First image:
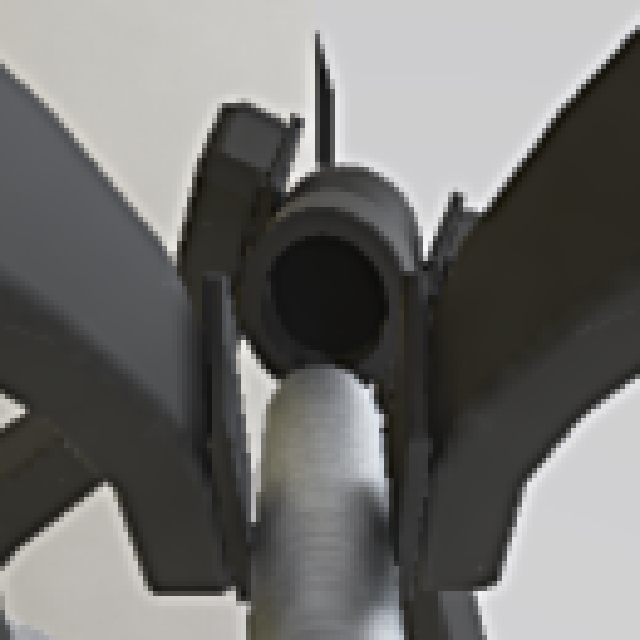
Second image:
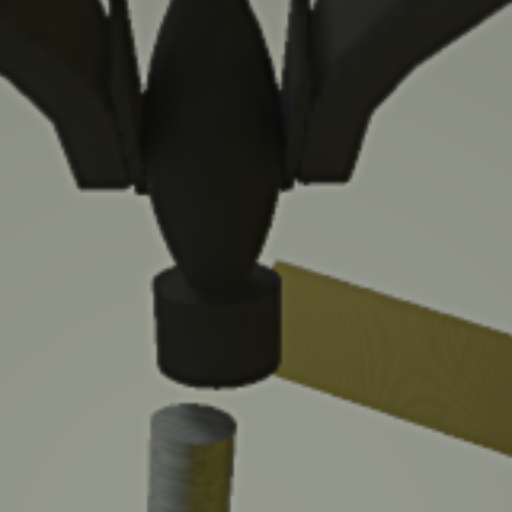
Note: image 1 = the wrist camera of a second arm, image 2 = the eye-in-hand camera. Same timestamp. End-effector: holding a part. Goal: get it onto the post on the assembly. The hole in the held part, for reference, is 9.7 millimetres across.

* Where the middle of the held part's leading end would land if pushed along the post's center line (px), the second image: [217, 392]
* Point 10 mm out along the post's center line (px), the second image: [198, 331]
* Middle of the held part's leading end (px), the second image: [219, 363]
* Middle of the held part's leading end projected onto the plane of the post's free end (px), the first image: [324, 317]
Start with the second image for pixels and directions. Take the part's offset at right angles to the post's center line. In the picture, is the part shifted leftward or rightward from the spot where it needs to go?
It's shifted rightward.
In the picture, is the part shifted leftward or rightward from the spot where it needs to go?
It's shifted rightward.
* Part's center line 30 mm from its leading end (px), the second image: [210, 59]
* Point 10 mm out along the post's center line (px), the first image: [320, 394]
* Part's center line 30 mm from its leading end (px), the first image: [350, 242]
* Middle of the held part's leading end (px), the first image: [324, 307]
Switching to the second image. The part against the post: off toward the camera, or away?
away
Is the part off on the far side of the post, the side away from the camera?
Yes
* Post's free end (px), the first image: [321, 428]
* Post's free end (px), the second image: [193, 423]
